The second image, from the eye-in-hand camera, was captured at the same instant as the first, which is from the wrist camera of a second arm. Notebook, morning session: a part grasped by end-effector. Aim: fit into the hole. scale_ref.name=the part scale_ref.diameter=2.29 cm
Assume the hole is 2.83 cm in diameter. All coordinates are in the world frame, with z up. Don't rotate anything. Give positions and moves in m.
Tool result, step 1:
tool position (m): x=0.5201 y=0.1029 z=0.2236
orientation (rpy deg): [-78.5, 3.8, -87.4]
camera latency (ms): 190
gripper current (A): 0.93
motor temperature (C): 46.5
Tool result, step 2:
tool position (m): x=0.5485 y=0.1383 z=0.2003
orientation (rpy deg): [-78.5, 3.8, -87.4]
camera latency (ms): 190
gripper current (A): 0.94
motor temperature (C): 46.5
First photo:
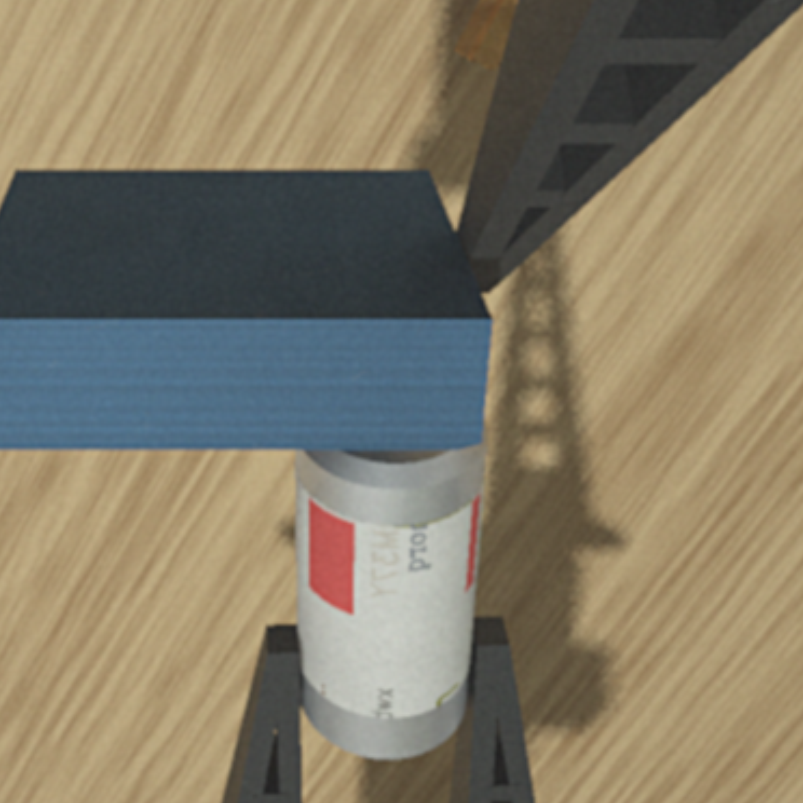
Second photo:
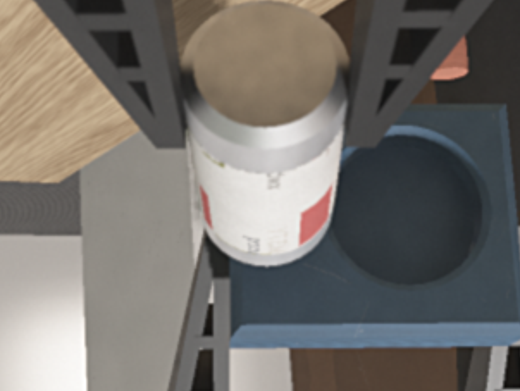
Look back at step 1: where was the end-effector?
x=0.5201 y=0.1029 z=0.2236
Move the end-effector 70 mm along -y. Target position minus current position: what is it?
x=0.0000 y=-0.0700 z=0.0000
